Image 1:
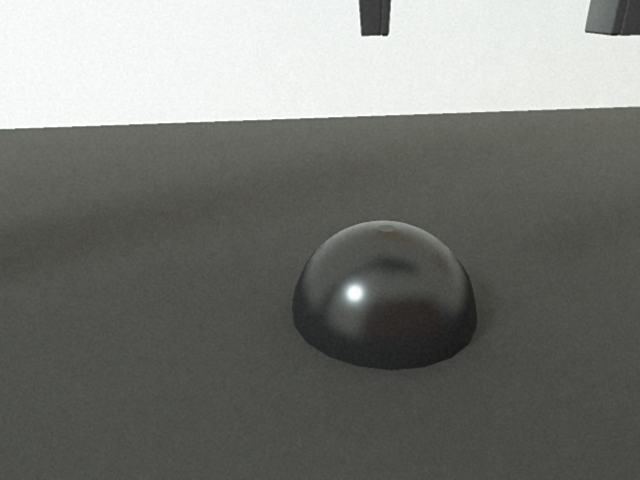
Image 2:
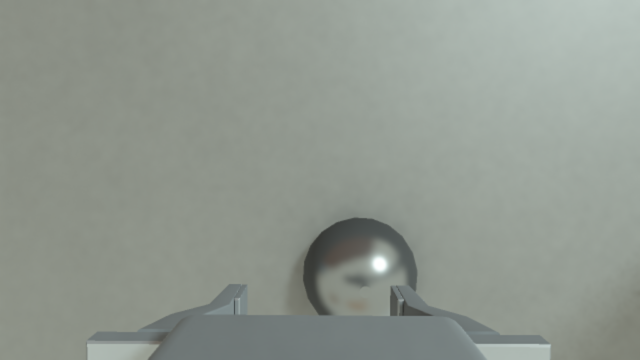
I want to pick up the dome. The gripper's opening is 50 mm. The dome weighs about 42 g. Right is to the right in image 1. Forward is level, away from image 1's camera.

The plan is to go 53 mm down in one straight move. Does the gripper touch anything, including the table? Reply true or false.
false
